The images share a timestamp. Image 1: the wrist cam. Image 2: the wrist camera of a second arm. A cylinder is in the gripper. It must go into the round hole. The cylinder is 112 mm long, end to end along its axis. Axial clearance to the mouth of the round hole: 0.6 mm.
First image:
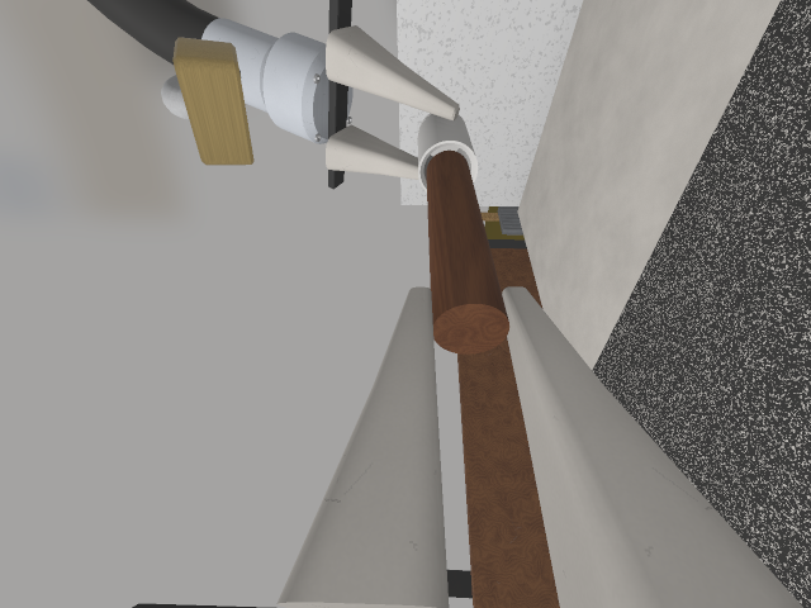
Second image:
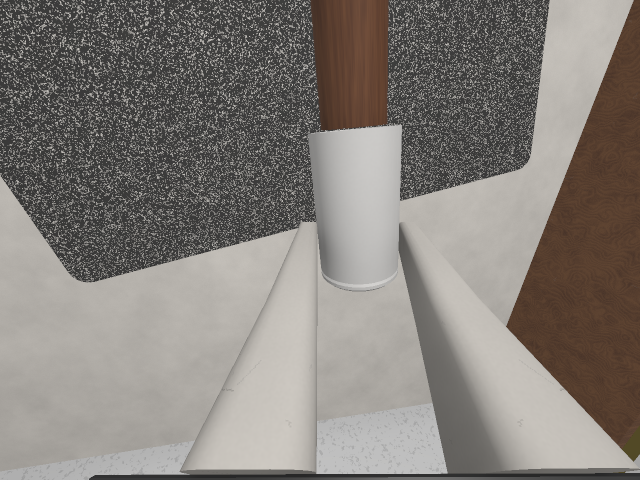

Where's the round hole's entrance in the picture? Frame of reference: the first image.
[447, 171]
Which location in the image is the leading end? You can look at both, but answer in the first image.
[447, 172]
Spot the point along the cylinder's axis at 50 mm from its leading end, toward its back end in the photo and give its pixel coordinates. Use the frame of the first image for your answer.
[454, 221]
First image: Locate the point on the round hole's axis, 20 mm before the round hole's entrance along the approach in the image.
[450, 188]
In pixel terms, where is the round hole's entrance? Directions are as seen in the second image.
[353, 129]
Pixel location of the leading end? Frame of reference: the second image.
[353, 127]
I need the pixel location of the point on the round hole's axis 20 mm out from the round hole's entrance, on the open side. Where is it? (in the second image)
[351, 61]
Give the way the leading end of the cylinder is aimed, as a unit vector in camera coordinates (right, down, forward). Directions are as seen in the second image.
[0.09, 0.92, 0.39]
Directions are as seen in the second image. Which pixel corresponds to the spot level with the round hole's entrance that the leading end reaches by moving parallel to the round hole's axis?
[353, 129]
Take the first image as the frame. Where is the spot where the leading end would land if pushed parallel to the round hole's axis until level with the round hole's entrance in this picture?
[447, 171]
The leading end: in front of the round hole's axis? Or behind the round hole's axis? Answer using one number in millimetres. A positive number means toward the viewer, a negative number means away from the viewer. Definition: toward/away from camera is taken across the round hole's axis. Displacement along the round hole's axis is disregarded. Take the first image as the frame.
0
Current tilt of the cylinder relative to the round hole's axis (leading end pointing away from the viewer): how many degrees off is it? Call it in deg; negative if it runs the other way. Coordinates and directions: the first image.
0
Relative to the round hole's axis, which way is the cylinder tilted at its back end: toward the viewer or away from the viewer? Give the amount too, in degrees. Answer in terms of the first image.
0°
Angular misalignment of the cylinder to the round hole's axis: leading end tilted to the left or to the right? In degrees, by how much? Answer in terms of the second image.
0°
